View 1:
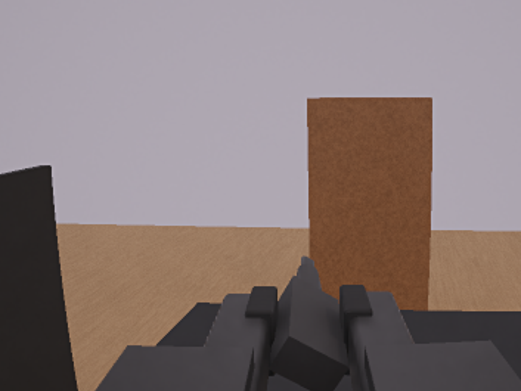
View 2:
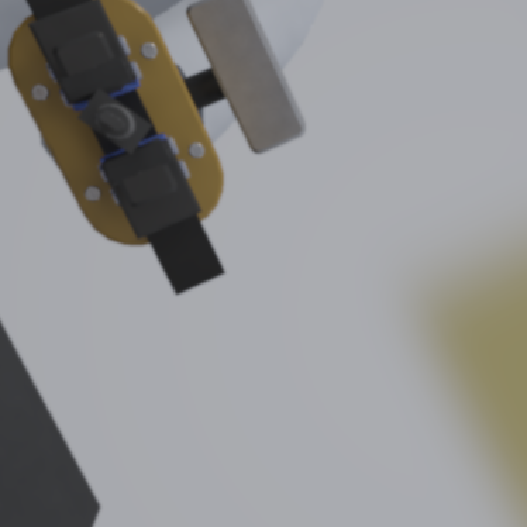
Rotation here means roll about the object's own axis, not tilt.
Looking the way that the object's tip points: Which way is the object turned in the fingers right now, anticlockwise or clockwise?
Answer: clockwise
